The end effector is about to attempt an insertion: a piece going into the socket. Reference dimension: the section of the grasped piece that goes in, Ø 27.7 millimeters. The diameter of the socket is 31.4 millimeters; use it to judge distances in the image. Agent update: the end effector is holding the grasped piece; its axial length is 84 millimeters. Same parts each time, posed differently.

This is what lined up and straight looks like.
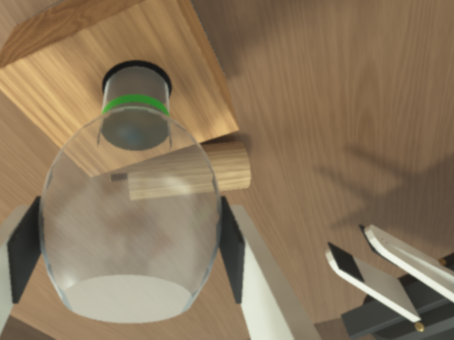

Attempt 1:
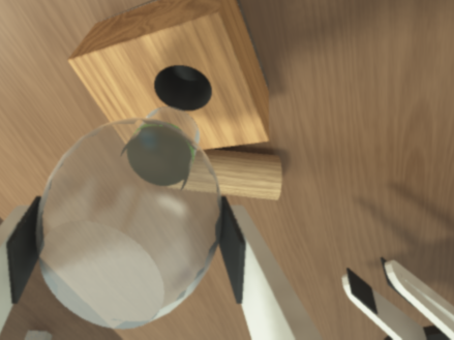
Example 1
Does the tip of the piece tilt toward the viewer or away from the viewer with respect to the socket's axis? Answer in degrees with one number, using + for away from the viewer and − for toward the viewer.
20
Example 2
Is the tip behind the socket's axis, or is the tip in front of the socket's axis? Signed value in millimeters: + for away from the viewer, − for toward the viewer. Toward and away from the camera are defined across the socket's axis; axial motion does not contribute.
2.3
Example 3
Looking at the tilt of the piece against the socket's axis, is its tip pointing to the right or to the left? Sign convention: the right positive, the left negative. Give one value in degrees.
5

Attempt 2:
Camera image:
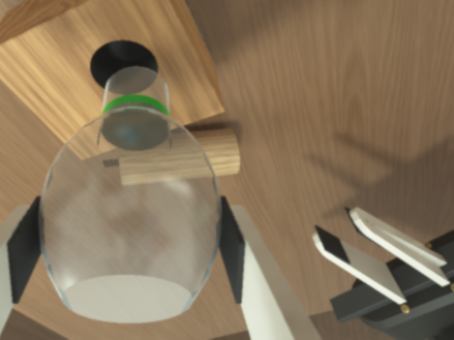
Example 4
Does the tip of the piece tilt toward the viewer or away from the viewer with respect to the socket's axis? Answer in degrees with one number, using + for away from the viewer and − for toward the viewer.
0
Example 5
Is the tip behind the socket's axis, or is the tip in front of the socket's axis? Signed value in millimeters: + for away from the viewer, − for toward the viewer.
3.5
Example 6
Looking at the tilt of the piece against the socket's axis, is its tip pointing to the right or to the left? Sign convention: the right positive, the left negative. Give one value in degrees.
0

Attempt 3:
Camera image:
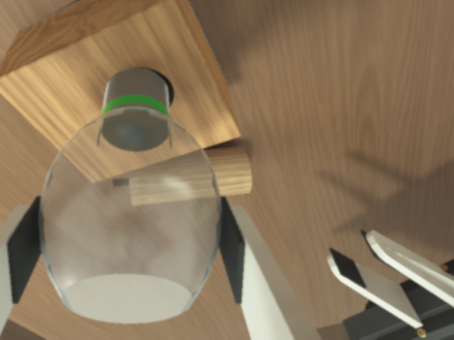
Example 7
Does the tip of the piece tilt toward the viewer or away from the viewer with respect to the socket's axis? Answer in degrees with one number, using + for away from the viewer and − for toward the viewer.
0
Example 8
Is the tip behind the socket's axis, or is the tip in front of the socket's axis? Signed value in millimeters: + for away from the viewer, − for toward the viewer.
-2.3
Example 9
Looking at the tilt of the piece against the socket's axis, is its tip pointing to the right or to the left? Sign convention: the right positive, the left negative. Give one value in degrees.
0

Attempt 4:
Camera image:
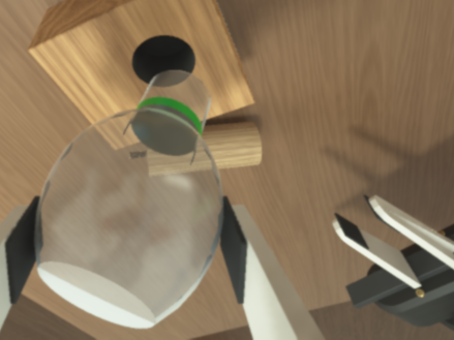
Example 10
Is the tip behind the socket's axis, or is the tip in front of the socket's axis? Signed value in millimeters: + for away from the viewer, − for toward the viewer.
0.0
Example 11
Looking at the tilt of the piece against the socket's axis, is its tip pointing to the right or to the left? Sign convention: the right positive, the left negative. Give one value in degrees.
19

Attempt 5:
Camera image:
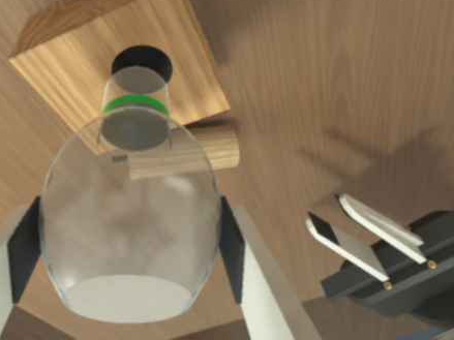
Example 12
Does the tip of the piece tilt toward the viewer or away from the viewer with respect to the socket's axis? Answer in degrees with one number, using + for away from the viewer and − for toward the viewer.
0
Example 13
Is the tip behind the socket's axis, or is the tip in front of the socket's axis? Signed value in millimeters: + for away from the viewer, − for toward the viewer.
-6.8
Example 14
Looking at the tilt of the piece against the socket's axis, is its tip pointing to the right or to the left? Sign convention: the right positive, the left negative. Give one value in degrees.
2

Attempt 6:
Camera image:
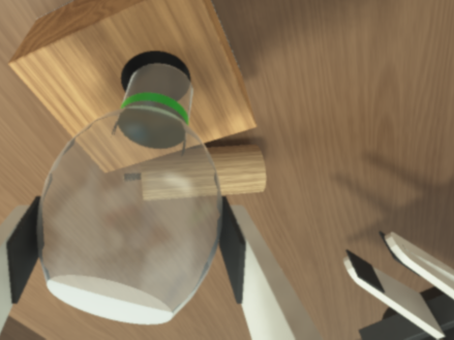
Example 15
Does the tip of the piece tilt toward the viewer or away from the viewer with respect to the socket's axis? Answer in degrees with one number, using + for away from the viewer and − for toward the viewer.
-5
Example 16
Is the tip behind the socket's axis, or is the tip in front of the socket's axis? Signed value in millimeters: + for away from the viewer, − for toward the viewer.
-0.2
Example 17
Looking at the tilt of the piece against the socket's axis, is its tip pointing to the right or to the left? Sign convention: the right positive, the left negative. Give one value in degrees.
9

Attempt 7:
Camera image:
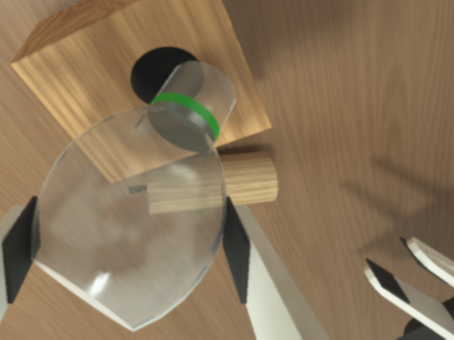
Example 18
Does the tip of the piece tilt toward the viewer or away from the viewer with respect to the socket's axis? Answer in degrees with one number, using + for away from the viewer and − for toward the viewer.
-10
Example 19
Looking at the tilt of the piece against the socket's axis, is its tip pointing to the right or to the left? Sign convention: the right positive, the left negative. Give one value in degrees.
31
